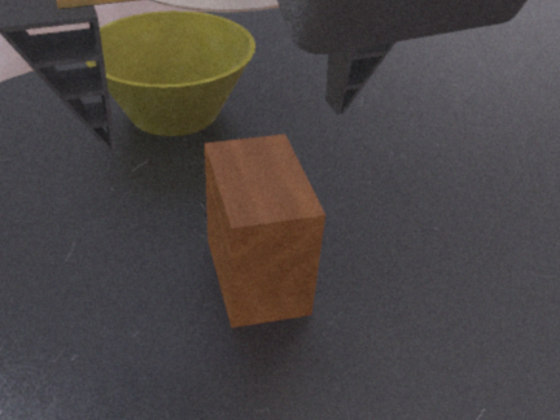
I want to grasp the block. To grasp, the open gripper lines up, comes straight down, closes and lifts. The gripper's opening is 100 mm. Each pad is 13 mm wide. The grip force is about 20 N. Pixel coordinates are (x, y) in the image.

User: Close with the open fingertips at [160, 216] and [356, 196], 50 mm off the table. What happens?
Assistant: It's held firmly, and lifts cleanly.
